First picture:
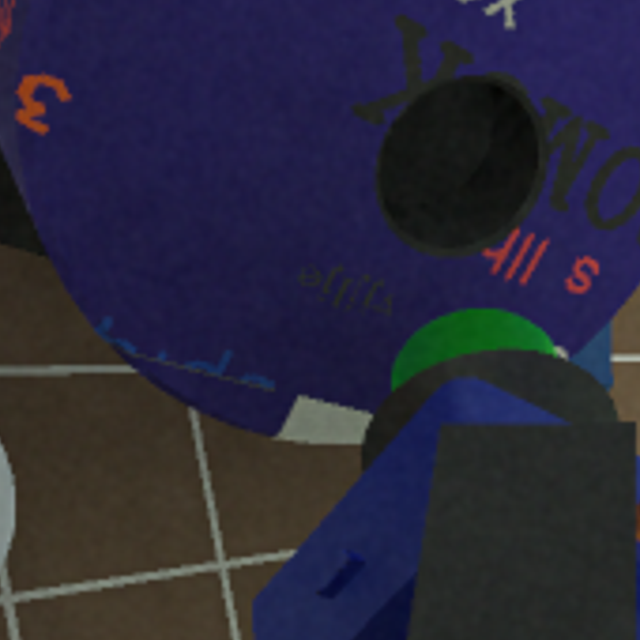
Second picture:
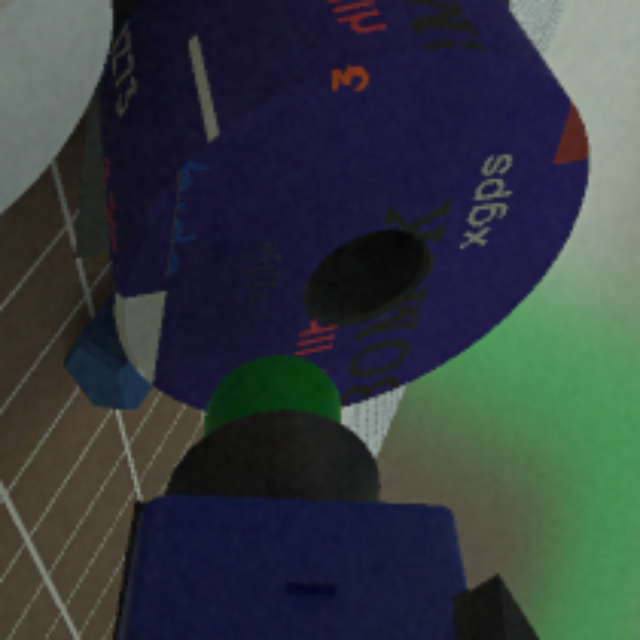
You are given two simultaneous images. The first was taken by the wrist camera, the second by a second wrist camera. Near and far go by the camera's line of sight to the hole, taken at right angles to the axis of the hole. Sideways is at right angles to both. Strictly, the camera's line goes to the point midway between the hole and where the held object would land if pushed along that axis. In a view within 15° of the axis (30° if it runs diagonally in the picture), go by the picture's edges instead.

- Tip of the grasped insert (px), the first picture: [475, 372]
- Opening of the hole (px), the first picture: [464, 171]
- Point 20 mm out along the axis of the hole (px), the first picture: [556, 259]
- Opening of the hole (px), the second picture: [368, 278]
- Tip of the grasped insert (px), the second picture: [273, 409]
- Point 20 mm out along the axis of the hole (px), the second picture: [415, 419]
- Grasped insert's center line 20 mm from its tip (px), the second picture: [273, 576]
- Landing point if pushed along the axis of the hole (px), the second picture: [254, 322]
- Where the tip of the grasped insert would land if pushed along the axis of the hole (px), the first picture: [428, 316]
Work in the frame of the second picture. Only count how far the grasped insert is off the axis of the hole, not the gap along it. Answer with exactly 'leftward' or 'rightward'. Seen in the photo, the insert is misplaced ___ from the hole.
leftward
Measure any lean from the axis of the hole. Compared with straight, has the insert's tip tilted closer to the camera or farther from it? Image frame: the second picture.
Farther from the camera.
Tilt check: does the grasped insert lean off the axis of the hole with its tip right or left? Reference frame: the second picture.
Right
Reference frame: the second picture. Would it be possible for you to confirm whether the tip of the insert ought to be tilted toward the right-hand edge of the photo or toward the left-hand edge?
It ought to be tilted toward the left-hand edge.
